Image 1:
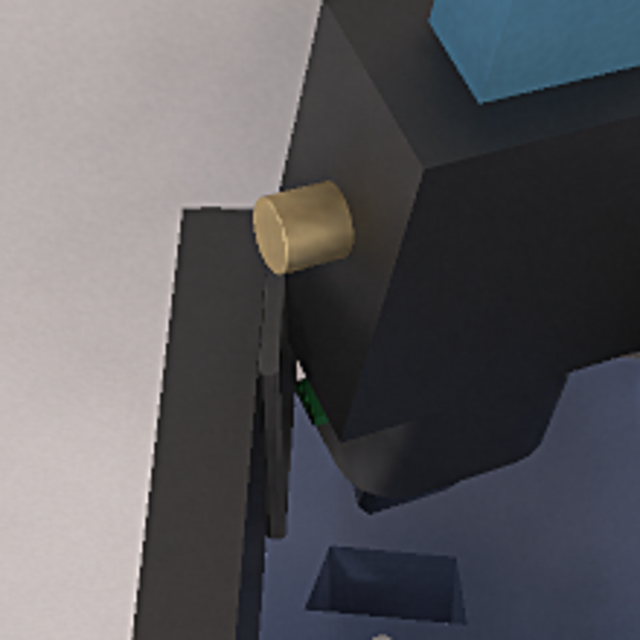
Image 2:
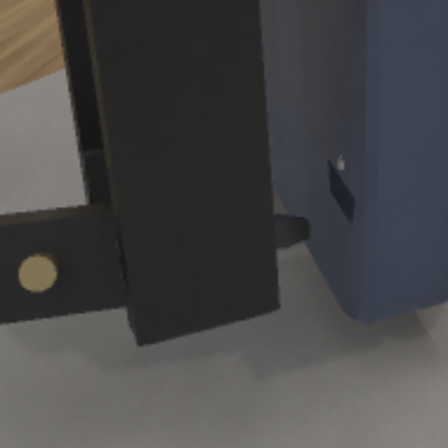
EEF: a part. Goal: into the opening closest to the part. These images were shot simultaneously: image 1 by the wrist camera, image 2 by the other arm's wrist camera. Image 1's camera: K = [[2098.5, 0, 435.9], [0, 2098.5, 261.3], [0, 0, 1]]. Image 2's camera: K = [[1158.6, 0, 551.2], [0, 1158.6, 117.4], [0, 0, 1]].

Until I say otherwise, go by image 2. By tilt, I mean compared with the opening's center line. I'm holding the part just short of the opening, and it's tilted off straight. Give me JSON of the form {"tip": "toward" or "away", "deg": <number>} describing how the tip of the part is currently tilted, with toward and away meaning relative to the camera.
{"tip": "toward", "deg": 7.8}
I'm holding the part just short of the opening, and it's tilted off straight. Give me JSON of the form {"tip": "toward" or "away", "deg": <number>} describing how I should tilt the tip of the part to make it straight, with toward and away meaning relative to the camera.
{"tip": "away", "deg": 7.8}
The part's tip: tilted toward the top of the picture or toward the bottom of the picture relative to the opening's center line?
Down
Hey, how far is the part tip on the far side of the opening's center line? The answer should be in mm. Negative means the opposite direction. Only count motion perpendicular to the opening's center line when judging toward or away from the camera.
3
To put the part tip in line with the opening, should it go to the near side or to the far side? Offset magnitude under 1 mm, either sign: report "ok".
Near side
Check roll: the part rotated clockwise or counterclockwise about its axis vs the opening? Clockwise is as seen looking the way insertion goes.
Counterclockwise
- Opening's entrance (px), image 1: (389, 584)
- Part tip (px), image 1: (400, 487)
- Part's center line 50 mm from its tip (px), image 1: (558, 45)
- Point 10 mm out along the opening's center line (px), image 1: (391, 515)
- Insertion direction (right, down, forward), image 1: [-0.03, 0.63, 0.78]
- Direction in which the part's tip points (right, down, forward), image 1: [-0.20, 0.61, 0.77]
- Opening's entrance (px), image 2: (341, 193)
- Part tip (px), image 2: (307, 227)
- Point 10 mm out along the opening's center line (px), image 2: (279, 206)
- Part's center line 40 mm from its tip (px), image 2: (34, 261)
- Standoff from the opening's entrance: 6 mm
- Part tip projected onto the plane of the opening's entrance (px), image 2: (340, 220)
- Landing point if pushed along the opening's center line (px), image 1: (399, 525)
